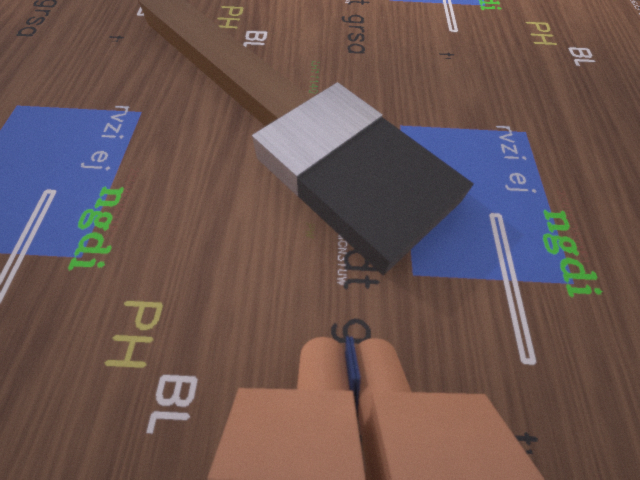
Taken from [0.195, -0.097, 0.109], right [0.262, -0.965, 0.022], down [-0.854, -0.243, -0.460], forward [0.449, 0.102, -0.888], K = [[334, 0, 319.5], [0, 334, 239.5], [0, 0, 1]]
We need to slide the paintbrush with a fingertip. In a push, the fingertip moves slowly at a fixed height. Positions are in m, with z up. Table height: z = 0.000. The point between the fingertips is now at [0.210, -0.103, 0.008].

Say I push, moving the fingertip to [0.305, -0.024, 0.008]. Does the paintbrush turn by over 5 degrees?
No.
